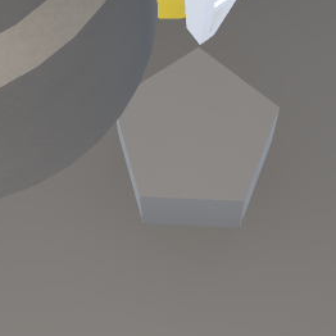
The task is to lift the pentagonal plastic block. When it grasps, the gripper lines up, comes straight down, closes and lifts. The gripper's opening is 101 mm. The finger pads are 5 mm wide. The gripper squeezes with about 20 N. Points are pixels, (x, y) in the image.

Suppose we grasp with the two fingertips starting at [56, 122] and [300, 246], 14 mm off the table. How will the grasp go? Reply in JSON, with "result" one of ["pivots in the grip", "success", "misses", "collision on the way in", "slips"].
{"result": "success"}
